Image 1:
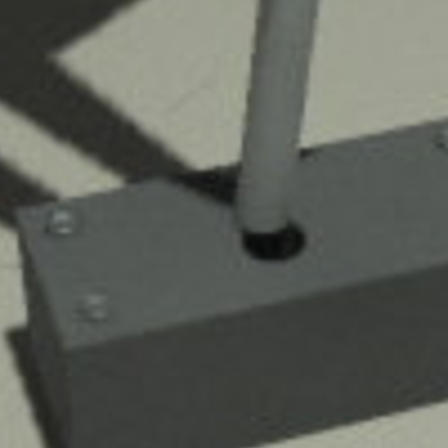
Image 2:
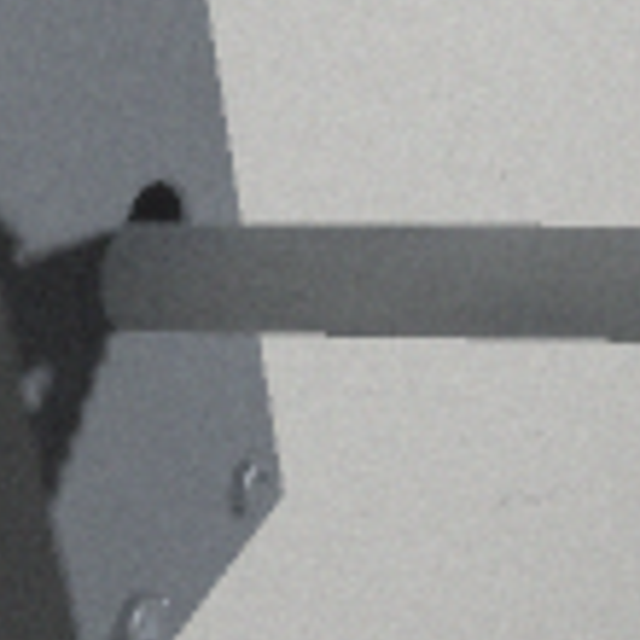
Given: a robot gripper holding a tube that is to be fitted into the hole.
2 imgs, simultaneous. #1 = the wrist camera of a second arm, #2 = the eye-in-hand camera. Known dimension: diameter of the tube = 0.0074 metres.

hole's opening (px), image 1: [273, 238]
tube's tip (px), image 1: [261, 214]
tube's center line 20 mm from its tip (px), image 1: [276, 98]
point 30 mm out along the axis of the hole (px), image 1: [270, 58]
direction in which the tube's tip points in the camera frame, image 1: [-0.13, 0.66, 0.74]
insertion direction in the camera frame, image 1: [-0.02, 0.67, 0.75]
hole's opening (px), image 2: [157, 240]
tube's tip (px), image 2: [131, 277]
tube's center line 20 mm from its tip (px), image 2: [397, 281]
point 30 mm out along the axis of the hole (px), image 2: [554, 292]
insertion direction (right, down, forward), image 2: [-0.96, -0.09, 0.26]
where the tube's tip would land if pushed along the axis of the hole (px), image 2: [124, 276]
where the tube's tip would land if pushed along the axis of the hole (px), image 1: [261, 217]
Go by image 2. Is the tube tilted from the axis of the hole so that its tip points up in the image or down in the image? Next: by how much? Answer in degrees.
6° down
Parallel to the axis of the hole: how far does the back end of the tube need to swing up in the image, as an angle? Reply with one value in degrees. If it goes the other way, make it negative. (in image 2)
-6
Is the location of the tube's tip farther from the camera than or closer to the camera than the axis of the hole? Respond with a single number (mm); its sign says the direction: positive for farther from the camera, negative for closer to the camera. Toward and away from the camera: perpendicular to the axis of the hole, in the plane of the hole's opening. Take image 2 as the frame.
-3.4
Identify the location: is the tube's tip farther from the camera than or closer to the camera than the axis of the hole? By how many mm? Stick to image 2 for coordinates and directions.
3.4 mm closer
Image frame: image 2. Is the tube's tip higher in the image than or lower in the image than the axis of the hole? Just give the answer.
lower
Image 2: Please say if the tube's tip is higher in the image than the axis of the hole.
no
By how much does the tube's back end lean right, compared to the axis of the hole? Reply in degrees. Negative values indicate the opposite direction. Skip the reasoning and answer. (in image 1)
6
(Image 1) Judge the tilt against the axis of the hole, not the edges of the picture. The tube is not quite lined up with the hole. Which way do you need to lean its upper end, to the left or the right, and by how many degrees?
To the left, 6°
